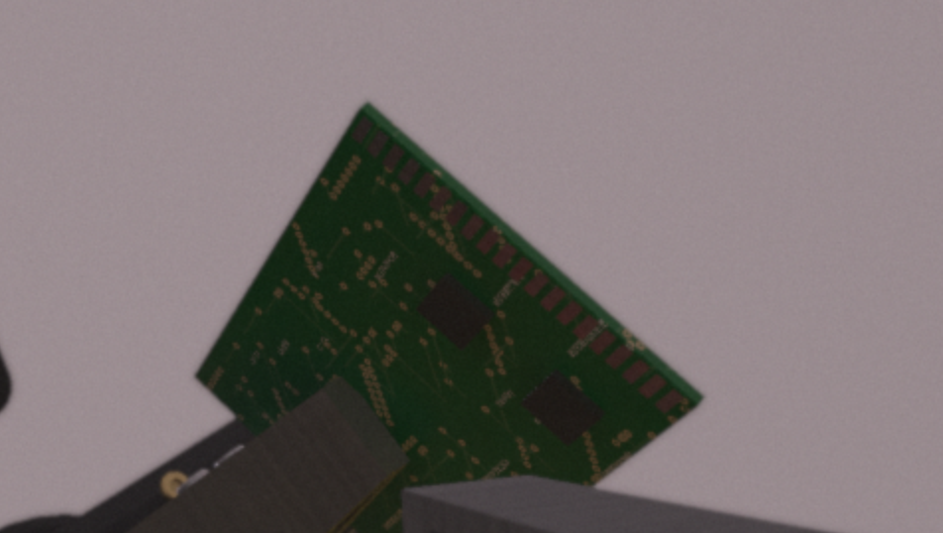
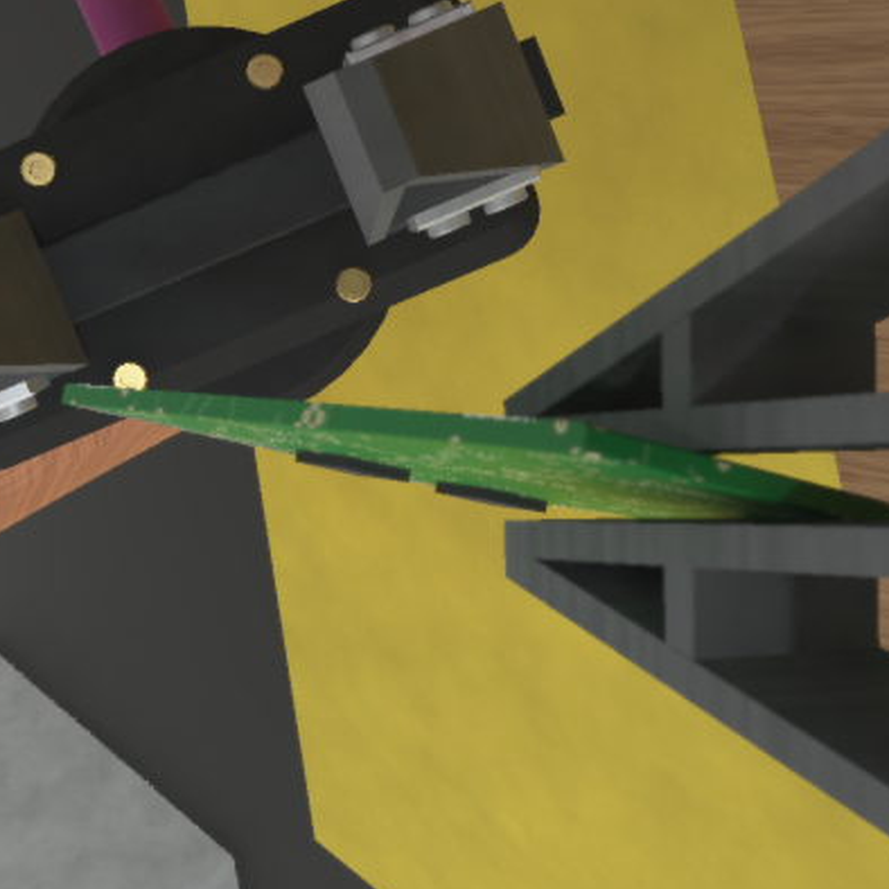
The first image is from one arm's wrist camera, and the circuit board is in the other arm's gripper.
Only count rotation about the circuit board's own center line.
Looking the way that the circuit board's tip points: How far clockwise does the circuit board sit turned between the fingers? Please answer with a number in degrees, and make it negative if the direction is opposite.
+11
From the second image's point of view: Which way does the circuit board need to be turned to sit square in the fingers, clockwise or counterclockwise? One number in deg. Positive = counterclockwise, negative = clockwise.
+11
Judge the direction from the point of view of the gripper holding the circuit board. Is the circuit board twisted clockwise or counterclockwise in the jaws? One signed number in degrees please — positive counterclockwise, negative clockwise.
-11
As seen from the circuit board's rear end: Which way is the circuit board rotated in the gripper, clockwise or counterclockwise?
clockwise
